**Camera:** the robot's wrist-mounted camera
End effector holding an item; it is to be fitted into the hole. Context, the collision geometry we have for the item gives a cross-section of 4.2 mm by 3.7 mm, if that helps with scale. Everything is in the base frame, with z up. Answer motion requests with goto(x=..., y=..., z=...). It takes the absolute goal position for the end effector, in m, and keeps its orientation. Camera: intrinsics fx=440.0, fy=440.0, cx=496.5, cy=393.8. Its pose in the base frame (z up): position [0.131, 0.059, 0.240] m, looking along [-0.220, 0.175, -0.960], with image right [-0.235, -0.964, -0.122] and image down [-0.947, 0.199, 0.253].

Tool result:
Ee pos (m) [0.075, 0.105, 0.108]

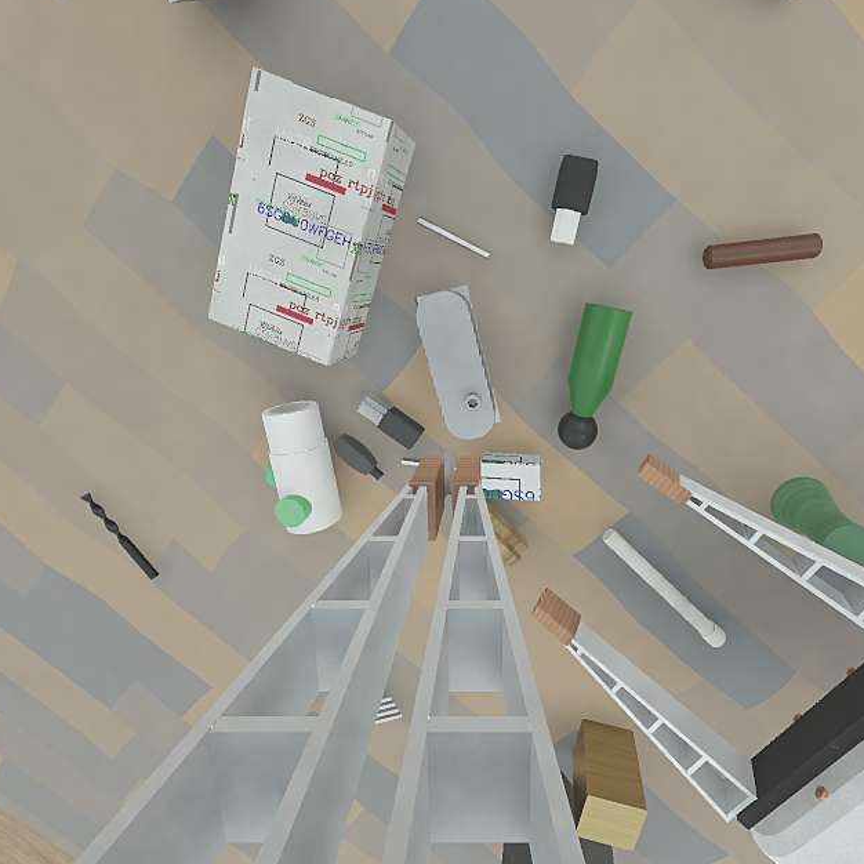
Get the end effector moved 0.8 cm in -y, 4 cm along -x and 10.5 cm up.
goto(x=0.035, y=0.097, z=0.213)
